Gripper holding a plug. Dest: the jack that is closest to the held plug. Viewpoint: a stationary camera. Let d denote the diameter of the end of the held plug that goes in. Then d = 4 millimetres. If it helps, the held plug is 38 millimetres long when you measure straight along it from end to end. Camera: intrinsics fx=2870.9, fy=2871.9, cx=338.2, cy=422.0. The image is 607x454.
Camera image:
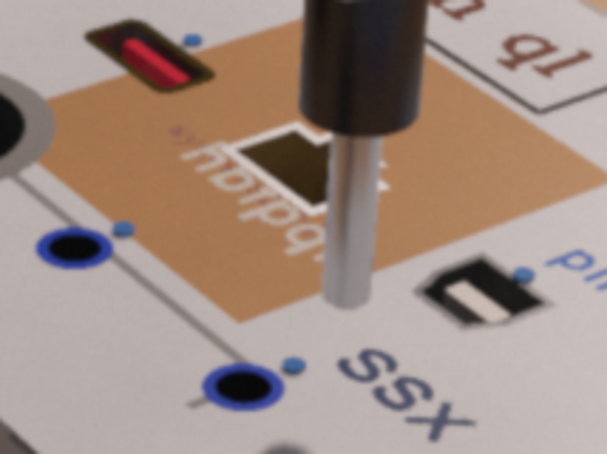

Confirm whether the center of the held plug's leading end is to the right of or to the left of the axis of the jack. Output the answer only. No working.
right
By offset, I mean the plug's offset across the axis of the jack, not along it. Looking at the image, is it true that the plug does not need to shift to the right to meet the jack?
Yes
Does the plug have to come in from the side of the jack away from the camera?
Yes
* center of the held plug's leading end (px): (345, 301)
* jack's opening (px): (243, 387)
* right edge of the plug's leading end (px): (362, 302)
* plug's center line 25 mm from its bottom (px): (364, 26)
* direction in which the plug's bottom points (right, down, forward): [-0.06, 0.81, 0.59]
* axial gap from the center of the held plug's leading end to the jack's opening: 8.5 mm
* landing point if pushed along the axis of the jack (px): (340, 387)
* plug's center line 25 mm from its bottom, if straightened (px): (362, 26)
